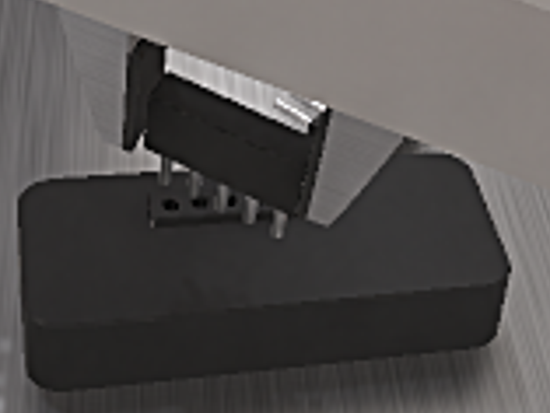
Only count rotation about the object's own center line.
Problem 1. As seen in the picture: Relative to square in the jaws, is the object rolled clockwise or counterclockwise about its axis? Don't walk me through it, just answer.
Clockwise
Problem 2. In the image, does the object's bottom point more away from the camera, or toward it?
Away
